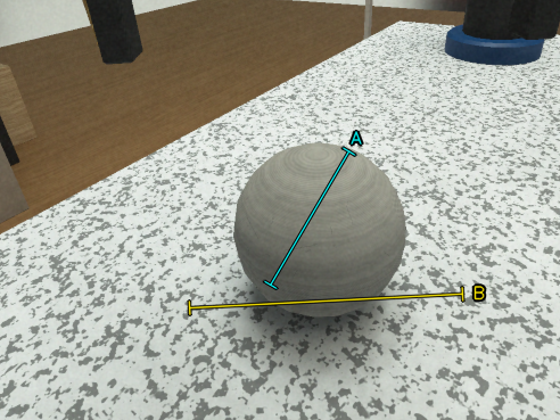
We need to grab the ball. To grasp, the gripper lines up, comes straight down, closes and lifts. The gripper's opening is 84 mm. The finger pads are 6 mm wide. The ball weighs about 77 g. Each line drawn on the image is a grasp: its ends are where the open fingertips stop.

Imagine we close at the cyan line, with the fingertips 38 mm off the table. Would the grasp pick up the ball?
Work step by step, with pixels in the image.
Open fingertips: [270, 284] and [349, 151]
Way in: clear.
The fingers overlap it by 25 mm from their tips.
Width at the pads: 60 mm
Once gripped, the pads press on it about 10° from head-on.
Weight: about 77 g
Center of mass: [318, 226], 2 mm horizontally from the middle of where it's gripped
The pads can hold that.
Answer: Yes.
